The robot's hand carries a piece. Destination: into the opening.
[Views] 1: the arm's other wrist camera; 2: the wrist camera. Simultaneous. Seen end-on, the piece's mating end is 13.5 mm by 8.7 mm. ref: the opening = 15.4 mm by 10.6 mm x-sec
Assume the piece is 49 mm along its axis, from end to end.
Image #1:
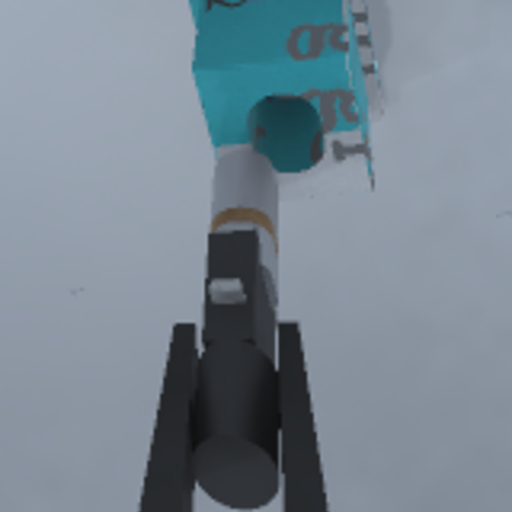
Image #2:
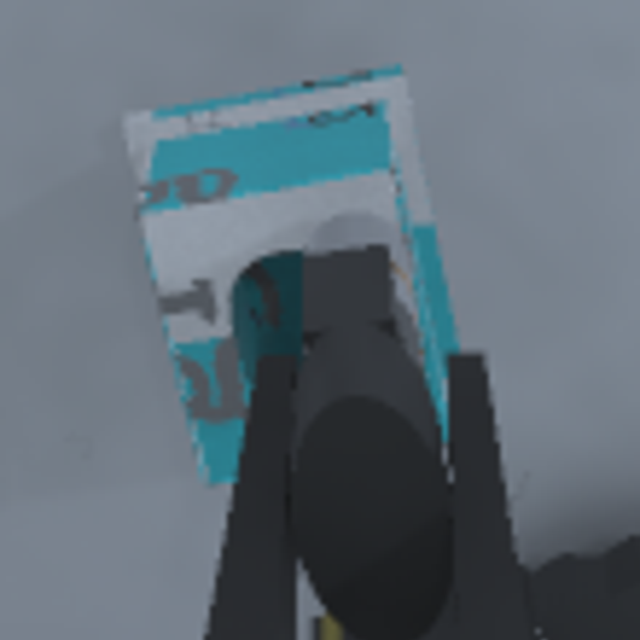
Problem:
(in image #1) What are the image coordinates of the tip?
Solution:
[247, 180]
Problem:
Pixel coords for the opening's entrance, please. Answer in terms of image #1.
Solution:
[286, 134]
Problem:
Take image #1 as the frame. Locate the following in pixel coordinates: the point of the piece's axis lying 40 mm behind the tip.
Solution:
[238, 411]
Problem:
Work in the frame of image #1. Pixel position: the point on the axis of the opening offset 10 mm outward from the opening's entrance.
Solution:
[285, 181]
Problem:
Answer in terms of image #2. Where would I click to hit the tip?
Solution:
[361, 284]
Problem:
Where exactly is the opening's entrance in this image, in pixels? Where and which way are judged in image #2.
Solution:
[296, 331]
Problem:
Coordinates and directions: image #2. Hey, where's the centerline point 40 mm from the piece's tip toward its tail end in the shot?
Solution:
[370, 469]
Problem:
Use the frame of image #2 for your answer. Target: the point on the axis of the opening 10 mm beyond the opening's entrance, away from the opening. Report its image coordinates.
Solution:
[295, 379]
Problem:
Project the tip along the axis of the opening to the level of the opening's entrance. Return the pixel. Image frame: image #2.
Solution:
[360, 268]
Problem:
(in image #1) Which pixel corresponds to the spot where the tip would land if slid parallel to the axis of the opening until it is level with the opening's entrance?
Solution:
[248, 163]
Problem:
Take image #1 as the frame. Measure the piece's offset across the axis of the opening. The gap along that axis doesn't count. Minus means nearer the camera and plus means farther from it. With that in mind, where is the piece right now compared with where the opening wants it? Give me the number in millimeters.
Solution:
+6.0 mm
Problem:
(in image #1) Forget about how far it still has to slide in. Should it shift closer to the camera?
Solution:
Yes
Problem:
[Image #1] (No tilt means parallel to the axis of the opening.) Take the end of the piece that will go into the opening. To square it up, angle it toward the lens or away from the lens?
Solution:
Away from the lens
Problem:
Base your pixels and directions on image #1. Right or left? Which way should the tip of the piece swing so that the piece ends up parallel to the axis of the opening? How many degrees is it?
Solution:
Right, 0.6°
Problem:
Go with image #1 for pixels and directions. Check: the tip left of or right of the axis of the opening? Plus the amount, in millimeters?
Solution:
Left, 5.4 mm
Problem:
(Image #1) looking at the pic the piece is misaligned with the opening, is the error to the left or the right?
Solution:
to the left
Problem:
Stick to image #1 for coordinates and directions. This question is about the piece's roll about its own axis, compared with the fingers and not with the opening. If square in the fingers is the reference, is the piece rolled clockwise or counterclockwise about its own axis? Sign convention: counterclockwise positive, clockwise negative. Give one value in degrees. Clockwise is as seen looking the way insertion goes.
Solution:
7.4
